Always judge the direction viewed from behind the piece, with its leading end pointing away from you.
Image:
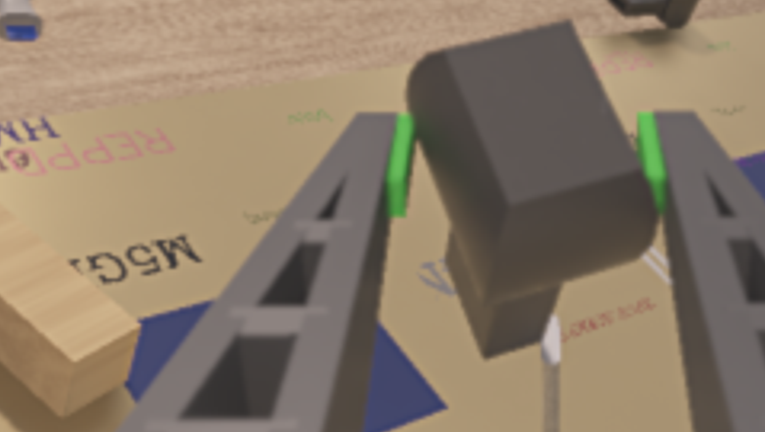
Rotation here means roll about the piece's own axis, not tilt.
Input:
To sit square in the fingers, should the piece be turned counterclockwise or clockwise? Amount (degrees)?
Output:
clockwise, 21 degrees
